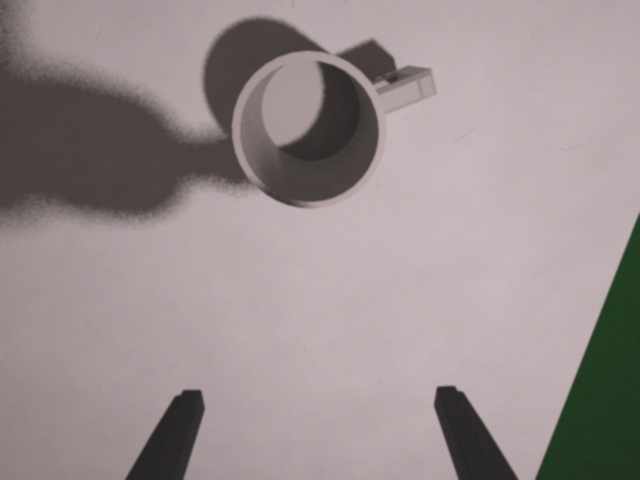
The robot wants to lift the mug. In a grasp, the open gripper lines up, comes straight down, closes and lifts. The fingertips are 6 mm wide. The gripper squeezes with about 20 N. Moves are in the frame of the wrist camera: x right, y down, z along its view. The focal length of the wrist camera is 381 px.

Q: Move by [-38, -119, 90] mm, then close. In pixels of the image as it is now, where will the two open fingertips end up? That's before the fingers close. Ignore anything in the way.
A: [184, 113] and [316, 112]

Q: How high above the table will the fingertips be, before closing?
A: 43 mm

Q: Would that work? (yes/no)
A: yes

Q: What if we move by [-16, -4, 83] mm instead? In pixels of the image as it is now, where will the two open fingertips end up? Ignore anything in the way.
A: [221, 326] and [357, 324]

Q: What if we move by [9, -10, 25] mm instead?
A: [249, 346] and [439, 343]

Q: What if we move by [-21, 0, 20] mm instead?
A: [163, 376] and [361, 373]

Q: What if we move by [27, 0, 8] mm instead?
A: [291, 389] and [506, 385]

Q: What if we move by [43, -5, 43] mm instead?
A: [335, 345] and [504, 343]

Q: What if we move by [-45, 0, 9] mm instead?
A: [76, 387] and [291, 384]

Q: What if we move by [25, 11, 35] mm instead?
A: [293, 390] and [471, 387]

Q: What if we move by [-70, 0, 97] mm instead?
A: [131, 327] and [259, 325]
